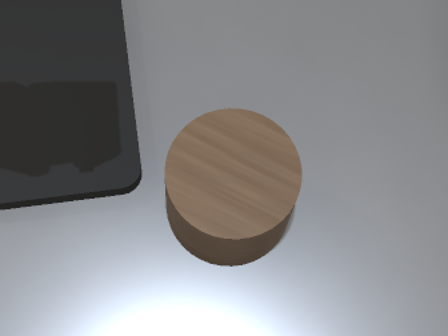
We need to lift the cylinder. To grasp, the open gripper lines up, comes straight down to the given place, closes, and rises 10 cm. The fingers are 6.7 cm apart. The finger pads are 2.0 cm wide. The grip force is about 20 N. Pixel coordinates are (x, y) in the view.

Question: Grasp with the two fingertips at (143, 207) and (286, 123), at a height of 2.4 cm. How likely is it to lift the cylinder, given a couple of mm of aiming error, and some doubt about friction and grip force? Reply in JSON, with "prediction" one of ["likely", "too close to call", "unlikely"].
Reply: {"prediction": "likely"}
